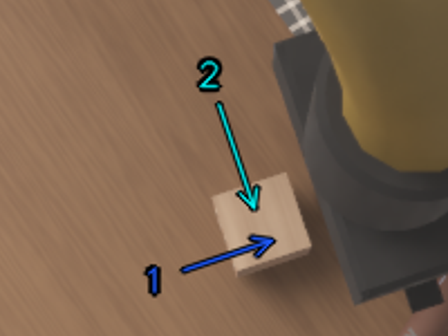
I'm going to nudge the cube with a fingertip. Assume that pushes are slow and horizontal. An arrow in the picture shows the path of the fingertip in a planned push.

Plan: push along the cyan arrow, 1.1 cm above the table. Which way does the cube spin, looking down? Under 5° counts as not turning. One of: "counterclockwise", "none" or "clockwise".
none
